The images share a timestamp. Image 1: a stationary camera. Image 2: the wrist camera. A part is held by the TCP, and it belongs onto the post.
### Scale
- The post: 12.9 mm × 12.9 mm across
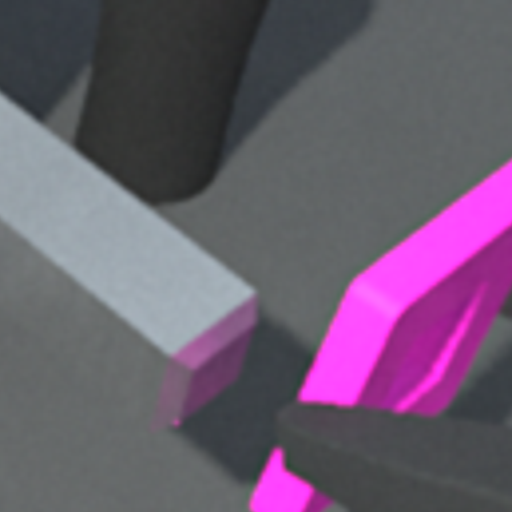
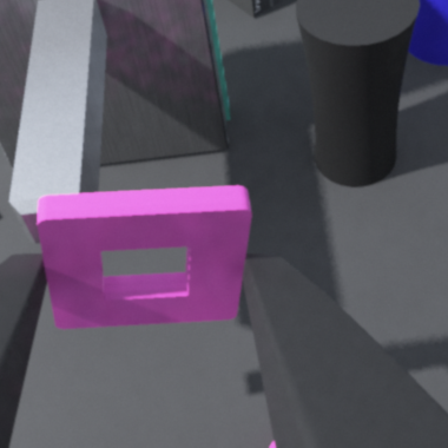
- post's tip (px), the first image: (215, 374)
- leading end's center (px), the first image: (385, 332)
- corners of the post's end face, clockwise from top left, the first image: (193, 369), (254, 323), (237, 378), (177, 424)
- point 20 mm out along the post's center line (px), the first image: (376, 503)
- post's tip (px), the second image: (52, 226)
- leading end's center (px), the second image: (144, 250)
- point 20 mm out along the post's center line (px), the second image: (43, 324)
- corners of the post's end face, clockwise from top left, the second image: (20, 214), (71, 208), (83, 238), (35, 243)
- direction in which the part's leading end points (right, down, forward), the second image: [-0.06, -0.75, 0.66]
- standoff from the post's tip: 7.7 mm
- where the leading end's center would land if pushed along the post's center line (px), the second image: (144, 214)
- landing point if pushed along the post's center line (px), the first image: (325, 287)
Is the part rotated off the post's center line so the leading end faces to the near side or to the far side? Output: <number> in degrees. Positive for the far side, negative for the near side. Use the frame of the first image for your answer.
-2
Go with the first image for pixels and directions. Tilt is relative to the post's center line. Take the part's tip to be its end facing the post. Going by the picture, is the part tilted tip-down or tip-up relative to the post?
tip-down
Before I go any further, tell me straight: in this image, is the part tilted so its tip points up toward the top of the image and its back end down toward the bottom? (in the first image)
No
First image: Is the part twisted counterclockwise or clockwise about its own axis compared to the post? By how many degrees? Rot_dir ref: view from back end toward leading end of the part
10 degrees clockwise
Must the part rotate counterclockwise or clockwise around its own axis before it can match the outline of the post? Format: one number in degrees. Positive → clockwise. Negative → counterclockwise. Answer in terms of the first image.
-10
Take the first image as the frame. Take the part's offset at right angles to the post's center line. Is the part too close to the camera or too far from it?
Too far
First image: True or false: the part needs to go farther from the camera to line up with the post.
False
